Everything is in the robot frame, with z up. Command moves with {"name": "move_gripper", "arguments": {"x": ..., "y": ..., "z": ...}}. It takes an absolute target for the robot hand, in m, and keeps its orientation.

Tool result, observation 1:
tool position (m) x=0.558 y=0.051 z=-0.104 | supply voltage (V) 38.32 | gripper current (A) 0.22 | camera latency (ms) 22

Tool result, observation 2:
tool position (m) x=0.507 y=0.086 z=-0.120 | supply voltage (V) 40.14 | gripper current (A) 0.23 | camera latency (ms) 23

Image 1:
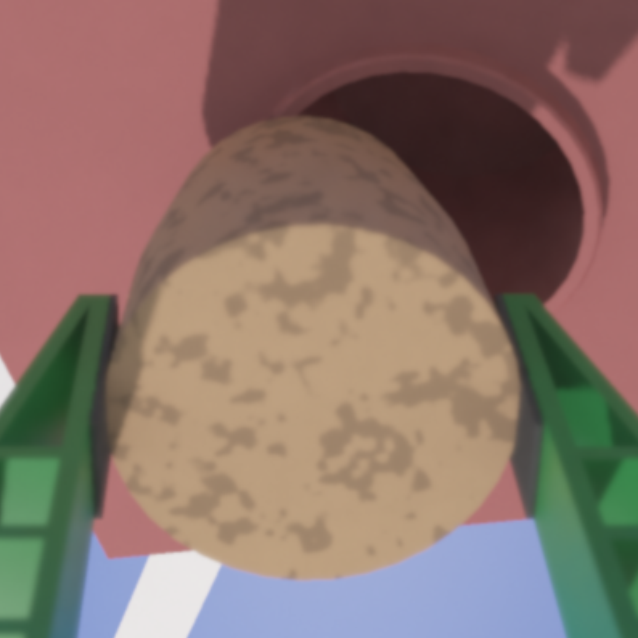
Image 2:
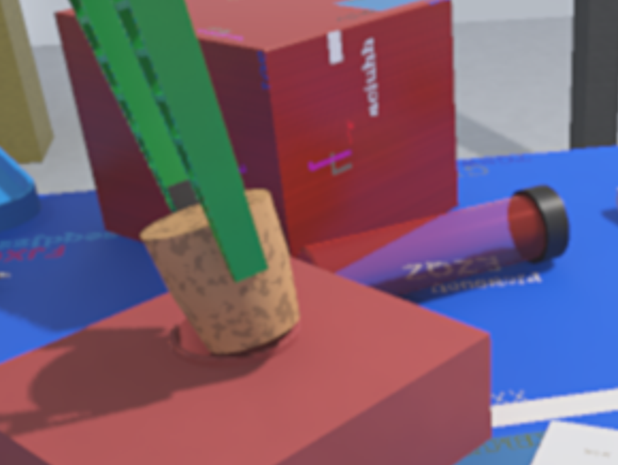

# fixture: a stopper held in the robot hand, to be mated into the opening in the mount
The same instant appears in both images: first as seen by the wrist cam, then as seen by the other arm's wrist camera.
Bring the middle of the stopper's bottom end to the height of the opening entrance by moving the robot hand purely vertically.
{"name": "move_gripper", "arguments": {"x": 0.507, "y": 0.086, "z": -0.124}}
